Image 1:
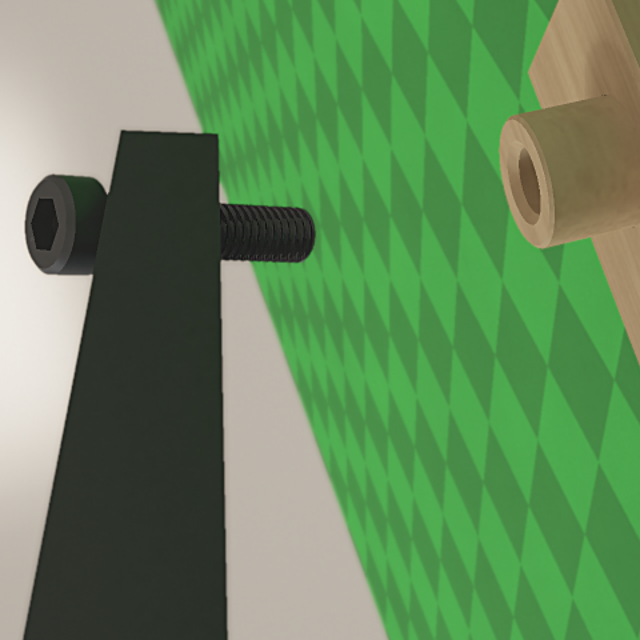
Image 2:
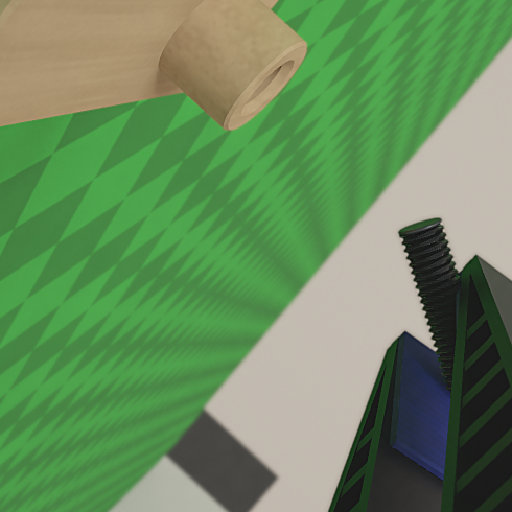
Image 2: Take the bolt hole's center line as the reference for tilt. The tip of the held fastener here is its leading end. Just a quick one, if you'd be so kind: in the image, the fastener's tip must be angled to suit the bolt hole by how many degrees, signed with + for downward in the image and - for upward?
+30°
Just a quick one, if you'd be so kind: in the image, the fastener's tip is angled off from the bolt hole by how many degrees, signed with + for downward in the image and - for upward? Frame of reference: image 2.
-30°
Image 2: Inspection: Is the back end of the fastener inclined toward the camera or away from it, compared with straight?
The back end is inclined 11° away from the camera.
